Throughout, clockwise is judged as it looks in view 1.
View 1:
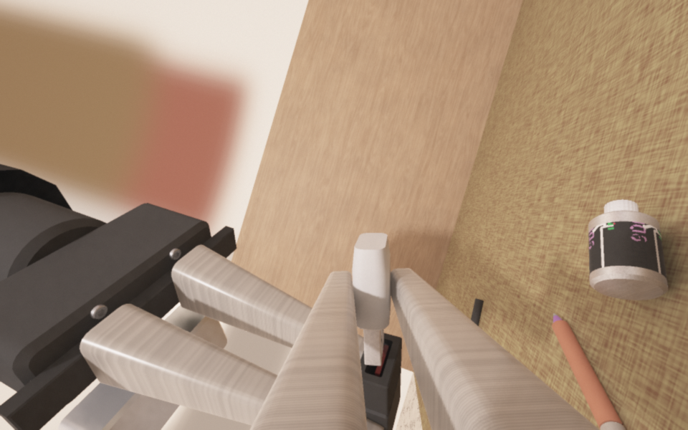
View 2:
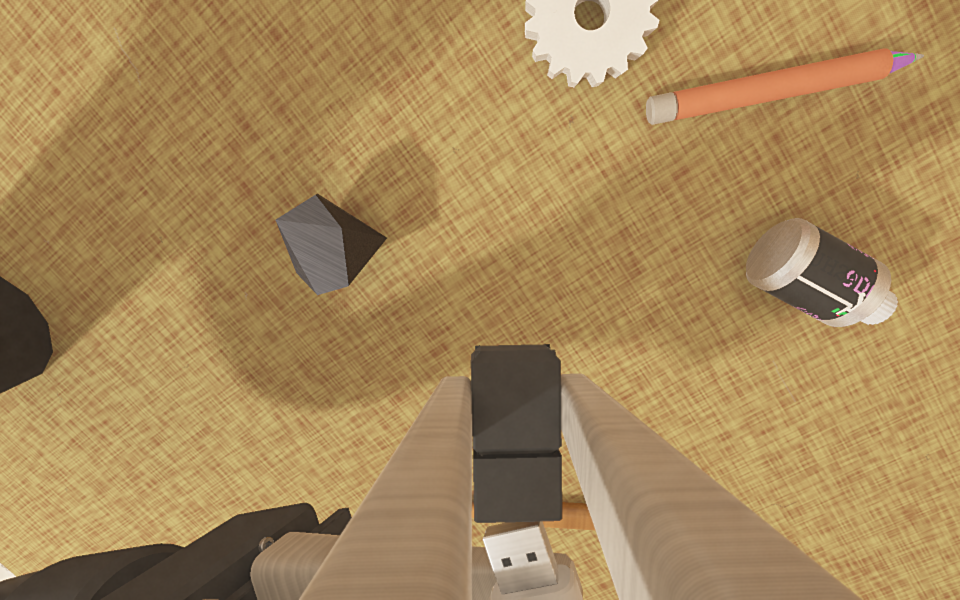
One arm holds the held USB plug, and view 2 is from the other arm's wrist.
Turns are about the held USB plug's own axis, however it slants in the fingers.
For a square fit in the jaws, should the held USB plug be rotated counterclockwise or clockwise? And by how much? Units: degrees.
counterclockwise, 11.0 degrees
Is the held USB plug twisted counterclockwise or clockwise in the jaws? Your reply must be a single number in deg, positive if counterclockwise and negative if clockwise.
-11.0
